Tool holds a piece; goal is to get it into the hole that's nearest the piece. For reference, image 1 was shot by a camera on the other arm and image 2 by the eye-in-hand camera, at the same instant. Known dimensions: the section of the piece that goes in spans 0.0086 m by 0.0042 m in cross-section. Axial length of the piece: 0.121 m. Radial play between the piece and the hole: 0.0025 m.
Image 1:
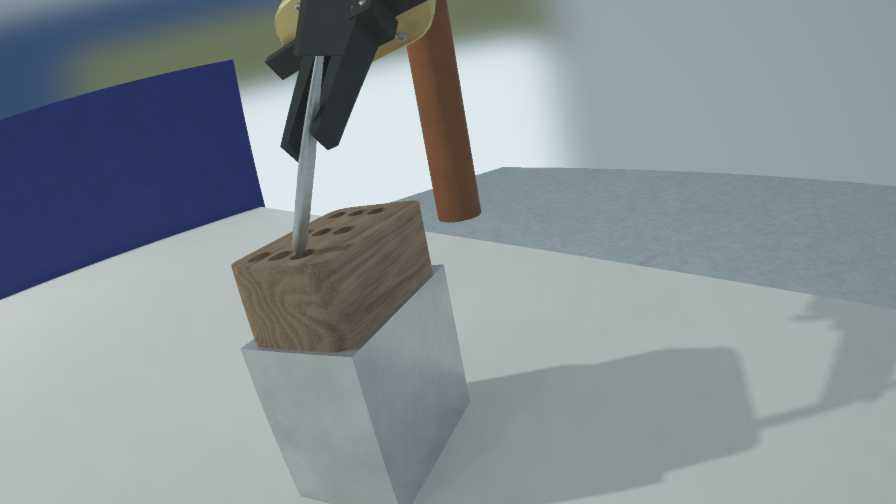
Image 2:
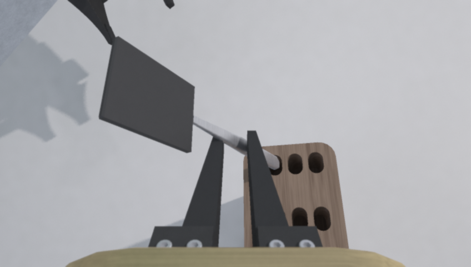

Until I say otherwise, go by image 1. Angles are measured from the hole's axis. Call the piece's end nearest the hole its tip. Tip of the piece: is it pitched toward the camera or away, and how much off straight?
Away, 13.6°

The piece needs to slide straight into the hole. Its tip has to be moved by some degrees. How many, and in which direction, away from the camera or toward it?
13.6 degrees, toward the camera.

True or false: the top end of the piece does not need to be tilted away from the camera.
False

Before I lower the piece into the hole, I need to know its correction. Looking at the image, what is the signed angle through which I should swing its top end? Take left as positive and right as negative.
16.9°

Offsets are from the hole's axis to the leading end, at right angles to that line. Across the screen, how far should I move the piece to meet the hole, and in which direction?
1.4 mm to the right

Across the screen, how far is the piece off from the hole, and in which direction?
1.4 mm to the left

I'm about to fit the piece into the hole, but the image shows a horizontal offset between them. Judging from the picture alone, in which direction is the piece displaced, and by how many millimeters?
Left, 1.4 mm.

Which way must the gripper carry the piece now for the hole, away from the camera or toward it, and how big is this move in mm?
Toward the camera, 1.1 mm.

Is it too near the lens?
No

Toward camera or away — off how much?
1.1 mm away from the camera.
